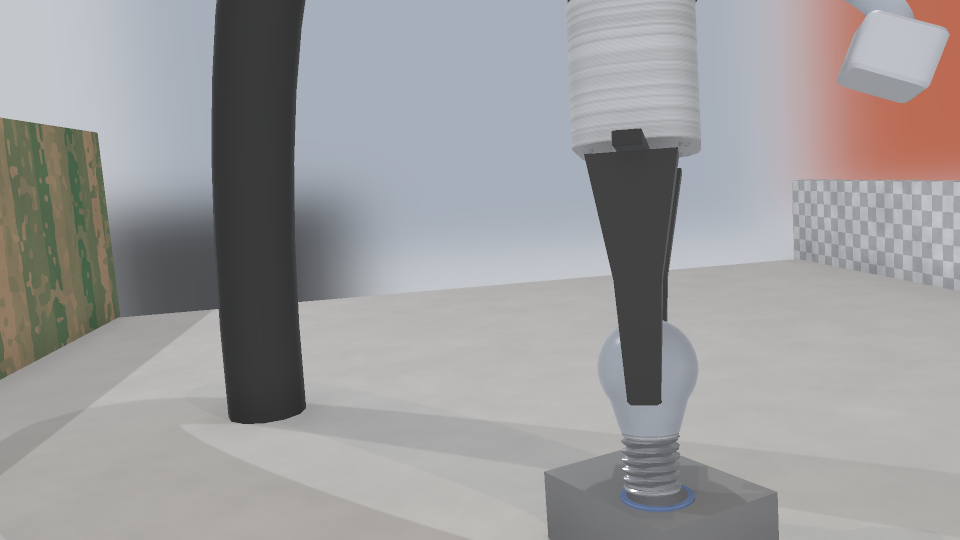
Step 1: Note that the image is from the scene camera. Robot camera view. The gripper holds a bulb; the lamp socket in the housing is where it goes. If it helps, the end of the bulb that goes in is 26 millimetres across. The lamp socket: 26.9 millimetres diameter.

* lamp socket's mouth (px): (657, 493)
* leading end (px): (652, 489)
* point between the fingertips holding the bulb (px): (648, 395)
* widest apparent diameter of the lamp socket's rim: 62 px
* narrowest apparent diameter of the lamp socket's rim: 24 px
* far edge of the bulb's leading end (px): (652, 482)
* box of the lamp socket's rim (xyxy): [626, 482, 688, 506]
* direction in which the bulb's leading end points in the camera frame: [0.04, 1.00, 0.00]
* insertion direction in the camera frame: [0.07, 0.99, 0.12]
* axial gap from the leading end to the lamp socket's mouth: 1.6 mm
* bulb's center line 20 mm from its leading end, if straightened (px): (650, 445)
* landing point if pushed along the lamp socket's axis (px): (652, 492)

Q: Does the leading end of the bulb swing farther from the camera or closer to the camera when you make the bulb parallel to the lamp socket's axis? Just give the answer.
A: farther

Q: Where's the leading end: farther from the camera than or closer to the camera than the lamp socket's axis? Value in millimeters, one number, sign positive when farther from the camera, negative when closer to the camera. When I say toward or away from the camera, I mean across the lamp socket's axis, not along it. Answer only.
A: 1.2

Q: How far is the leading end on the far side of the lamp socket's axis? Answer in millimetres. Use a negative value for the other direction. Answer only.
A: 1.2
